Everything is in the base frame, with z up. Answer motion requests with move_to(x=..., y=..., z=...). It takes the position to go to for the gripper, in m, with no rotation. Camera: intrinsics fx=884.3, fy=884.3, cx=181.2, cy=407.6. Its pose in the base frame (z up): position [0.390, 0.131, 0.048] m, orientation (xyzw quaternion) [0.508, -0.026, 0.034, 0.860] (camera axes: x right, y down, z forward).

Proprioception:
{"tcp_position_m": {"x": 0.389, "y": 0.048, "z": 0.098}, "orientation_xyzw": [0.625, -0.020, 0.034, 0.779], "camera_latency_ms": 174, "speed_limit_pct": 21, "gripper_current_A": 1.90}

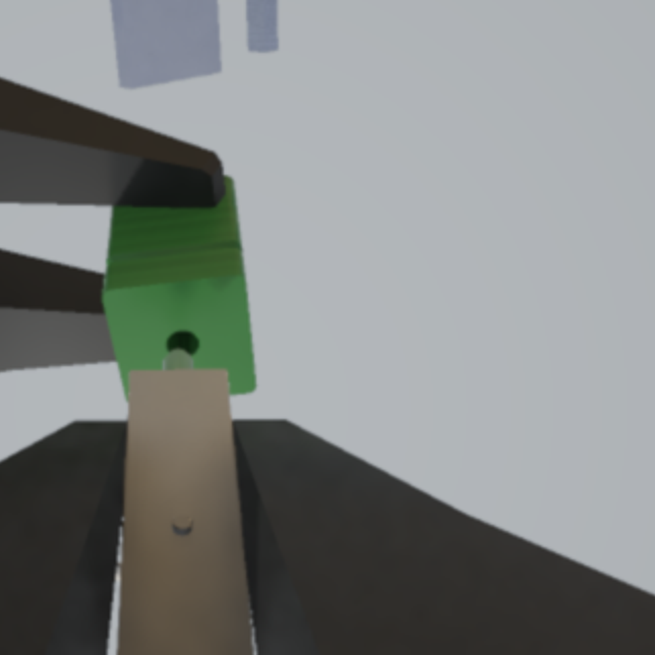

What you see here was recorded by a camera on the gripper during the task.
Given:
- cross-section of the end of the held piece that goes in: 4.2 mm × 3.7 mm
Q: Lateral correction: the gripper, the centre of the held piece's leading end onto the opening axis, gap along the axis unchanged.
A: move_to(x=0.390, y=0.048, z=0.099)
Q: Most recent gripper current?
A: 1.90 A
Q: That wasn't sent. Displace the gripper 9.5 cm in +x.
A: move_to(x=0.484, y=0.048, z=0.098)
